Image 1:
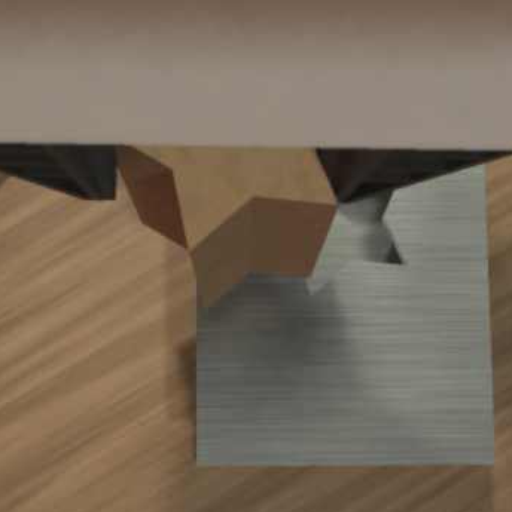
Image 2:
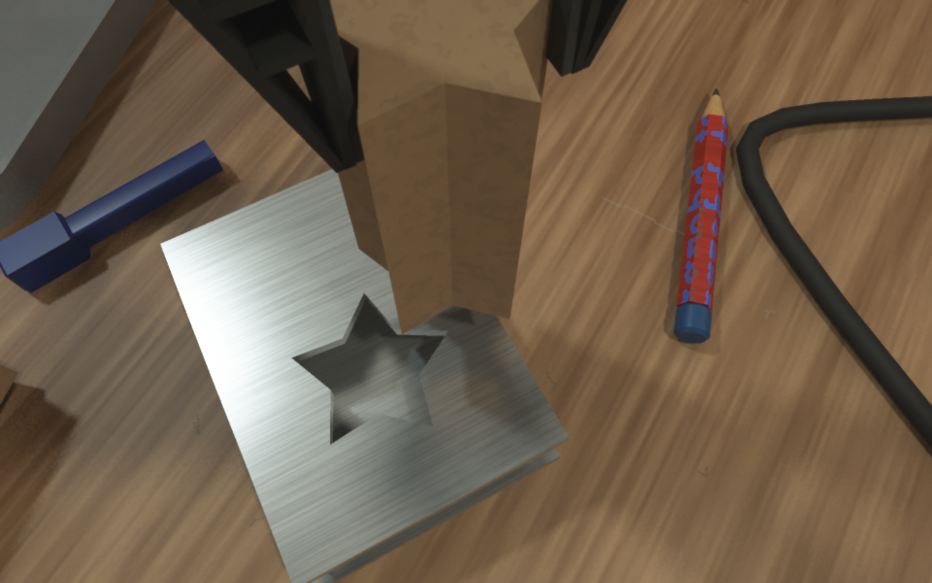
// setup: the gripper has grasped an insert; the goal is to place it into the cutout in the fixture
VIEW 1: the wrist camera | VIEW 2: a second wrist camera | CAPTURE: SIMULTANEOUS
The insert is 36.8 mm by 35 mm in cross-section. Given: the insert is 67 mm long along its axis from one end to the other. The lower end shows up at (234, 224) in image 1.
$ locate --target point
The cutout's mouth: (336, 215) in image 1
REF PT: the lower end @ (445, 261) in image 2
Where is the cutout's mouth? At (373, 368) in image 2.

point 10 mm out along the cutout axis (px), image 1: (341, 205)
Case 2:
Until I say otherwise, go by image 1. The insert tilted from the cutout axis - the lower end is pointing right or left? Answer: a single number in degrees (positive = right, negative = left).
+1
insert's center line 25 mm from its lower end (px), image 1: (234, 195)
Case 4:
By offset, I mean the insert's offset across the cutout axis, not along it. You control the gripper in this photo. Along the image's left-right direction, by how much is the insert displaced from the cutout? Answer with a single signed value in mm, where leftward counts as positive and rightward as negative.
+24 mm
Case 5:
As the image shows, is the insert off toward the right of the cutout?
No
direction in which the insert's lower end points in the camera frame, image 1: [0.01, 0.13, 0.99]
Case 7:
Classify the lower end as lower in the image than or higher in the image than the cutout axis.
lower
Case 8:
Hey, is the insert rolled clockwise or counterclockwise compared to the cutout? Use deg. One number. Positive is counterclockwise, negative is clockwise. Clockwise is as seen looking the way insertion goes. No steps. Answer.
-1
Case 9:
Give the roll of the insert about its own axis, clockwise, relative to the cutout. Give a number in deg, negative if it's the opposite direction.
+1
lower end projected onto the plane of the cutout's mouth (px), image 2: (449, 302)
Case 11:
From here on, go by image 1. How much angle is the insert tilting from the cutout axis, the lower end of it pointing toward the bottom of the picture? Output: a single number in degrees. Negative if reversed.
0
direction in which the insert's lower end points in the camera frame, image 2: [0.00, 0.44, 0.90]
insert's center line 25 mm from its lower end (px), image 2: (442, 197)
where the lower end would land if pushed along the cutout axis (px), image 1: (232, 243)
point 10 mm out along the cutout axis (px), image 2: (367, 354)
